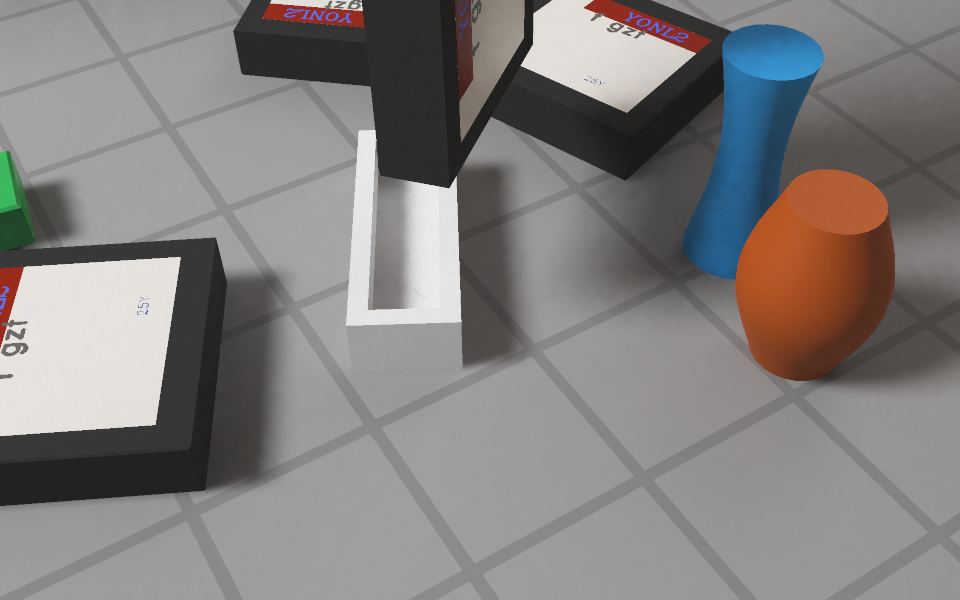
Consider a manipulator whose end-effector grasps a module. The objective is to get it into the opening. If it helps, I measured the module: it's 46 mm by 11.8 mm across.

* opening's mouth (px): x=405, y=217
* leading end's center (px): x=462, y=106
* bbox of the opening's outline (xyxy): [367, 139, 440, 310]
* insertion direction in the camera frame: [0.01, 0.69, 0.72]
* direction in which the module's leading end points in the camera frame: [0.02, 0.73, 0.68]
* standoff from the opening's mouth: 22.6 mm
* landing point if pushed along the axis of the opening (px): x=464, y=205
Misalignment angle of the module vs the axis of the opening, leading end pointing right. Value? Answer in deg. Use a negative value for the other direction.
1
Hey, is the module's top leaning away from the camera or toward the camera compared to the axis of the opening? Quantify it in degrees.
away, 3 deg
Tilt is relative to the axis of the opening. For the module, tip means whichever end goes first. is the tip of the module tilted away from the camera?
no
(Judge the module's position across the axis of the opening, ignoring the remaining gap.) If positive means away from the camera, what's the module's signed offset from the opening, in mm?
+2.6 mm
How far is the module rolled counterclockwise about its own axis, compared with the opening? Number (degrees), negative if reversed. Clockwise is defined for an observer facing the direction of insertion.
-21
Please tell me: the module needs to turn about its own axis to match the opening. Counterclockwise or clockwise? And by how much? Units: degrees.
counterclockwise, 21 deg
